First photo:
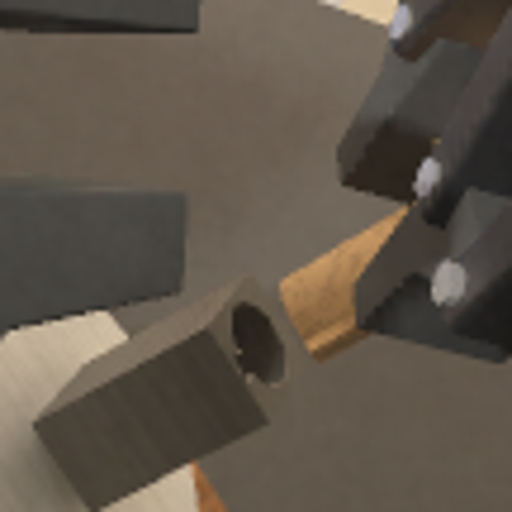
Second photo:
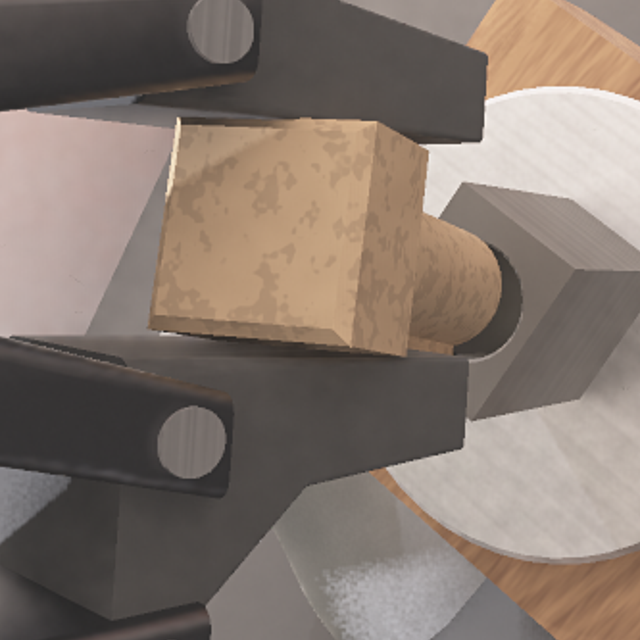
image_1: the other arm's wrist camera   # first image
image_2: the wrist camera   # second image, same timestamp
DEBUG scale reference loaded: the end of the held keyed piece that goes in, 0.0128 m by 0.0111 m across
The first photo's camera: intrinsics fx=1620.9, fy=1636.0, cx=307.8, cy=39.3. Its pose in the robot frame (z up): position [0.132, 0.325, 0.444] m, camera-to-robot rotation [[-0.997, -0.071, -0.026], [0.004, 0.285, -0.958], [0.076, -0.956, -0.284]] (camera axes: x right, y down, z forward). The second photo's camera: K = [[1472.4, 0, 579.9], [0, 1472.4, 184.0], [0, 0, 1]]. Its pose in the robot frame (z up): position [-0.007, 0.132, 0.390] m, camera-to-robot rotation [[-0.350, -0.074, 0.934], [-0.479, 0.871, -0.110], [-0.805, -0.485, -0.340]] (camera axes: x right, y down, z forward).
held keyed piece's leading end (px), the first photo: (304, 316)
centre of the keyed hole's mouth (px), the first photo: (259, 344)
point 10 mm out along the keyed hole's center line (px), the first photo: (320, 311)
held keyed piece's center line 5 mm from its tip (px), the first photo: (336, 297)
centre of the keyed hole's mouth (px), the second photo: (466, 300)
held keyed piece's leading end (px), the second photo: (445, 287)
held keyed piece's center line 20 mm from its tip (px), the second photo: (358, 258)
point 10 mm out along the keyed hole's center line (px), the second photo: (421, 301)
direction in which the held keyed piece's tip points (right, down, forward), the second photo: [0.26, 0.18, 0.95]
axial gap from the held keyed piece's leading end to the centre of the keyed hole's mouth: 7 mm
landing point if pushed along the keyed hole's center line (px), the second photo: (475, 287)
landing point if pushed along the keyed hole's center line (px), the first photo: (263, 338)
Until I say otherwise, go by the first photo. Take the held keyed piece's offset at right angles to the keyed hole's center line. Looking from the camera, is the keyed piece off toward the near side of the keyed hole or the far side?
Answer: Far side
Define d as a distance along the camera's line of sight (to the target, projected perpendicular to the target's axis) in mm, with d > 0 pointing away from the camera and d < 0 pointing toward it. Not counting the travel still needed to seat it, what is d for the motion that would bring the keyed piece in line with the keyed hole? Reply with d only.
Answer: -2
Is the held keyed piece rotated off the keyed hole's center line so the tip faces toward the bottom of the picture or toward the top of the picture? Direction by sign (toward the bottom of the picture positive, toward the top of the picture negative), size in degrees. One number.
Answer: 2
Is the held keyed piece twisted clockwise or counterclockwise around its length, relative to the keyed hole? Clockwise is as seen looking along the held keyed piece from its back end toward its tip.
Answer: counterclockwise
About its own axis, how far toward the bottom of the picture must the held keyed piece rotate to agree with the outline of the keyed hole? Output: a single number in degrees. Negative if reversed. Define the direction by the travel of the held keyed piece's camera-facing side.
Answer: -33
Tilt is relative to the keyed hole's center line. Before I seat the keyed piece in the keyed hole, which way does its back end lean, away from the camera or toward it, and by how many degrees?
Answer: Away from the camera, by 8 degrees.
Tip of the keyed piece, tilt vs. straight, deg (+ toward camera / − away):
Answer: 8°
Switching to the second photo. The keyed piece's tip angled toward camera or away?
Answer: away
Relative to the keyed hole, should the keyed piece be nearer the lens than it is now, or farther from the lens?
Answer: Farther
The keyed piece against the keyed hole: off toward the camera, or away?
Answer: toward the camera
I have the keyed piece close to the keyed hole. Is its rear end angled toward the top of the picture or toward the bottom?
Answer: Top
